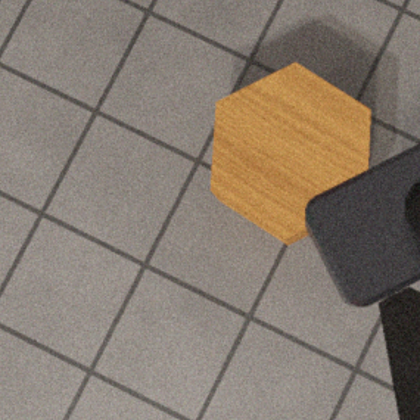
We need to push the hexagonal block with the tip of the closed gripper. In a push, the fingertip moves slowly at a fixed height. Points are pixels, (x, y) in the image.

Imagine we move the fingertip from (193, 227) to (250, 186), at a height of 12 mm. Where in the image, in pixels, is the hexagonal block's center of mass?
(291, 157)

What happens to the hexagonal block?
It slides along with almost no turn.
